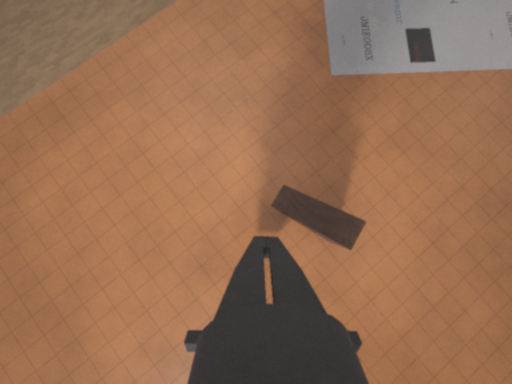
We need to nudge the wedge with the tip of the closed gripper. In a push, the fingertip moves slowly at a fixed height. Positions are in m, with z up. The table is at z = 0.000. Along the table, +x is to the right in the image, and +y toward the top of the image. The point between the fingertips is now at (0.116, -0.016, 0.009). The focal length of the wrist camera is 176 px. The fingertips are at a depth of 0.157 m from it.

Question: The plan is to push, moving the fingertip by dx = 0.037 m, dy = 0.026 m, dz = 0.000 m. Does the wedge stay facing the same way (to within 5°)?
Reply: No.

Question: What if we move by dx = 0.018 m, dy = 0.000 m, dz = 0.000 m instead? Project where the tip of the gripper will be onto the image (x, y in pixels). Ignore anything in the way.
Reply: (285, 240)
